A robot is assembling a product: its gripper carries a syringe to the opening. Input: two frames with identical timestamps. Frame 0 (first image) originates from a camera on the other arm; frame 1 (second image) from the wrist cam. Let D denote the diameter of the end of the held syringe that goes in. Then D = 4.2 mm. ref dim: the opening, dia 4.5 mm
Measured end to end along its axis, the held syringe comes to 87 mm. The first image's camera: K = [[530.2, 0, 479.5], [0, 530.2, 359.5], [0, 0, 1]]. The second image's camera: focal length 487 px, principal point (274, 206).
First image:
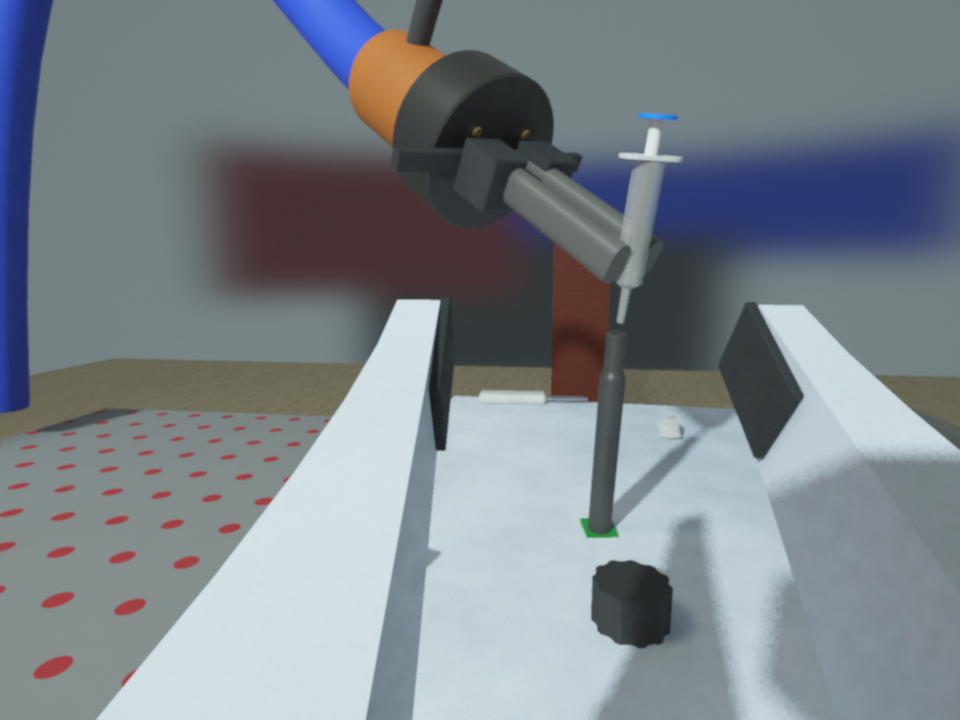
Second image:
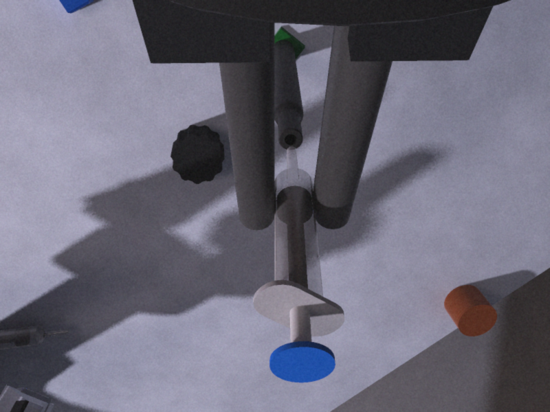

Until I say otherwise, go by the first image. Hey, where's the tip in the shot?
(620, 322)
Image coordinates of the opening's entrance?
(616, 333)
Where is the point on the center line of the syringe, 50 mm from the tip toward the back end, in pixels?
(640, 211)
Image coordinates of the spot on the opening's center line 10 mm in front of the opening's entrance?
(618, 312)
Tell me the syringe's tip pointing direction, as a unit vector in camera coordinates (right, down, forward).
[-0.06, 0.91, 0.42]
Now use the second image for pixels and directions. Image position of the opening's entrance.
(290, 139)
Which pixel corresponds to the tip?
(291, 150)
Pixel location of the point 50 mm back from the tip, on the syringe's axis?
(296, 248)
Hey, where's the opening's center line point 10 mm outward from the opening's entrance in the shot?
(291, 152)
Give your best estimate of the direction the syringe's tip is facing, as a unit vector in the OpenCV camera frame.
[0.00, -0.65, 0.76]
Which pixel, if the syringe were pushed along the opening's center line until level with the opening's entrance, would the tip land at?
(291, 143)
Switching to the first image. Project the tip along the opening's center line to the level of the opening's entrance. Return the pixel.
(619, 333)
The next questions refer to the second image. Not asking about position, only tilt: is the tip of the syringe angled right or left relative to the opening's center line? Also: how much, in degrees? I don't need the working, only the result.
Right, 1°
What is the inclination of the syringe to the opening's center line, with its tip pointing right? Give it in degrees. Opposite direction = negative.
1
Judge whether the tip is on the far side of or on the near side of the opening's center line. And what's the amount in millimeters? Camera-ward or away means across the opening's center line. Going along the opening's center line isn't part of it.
Far side, 1.4 mm
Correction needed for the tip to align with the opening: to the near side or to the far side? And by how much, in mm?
Near side, 1.4 mm
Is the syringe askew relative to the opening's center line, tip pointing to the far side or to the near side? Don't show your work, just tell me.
Near side
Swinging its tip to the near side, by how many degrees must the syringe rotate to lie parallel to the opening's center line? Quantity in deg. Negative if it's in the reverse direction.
-6
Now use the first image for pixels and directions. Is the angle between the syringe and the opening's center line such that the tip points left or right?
Left
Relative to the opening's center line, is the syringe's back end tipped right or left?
Right
